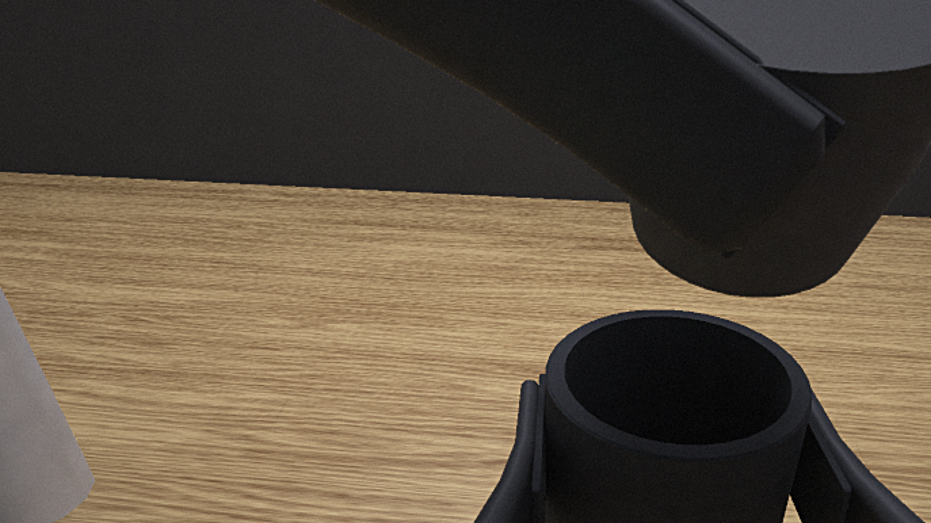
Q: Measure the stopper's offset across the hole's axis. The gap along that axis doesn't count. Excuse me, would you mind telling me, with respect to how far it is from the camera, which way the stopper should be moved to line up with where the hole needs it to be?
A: Farther from the camera

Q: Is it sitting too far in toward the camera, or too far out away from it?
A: Too far in toward the camera

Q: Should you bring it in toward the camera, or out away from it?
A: Out away from it

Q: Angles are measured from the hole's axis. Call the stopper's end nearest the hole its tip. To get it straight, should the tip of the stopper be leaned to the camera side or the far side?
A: Lean it 16.1° to the camera side.

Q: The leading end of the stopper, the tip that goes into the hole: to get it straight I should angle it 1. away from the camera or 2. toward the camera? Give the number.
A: 2

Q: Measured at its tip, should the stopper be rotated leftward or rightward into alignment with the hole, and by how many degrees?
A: Rightward, 3.3°

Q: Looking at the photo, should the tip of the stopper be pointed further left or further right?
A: It should be pointed further right.

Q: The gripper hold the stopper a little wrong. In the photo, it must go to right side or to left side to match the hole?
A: Left side

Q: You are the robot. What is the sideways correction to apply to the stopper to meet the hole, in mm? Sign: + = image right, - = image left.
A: -5.8 mm
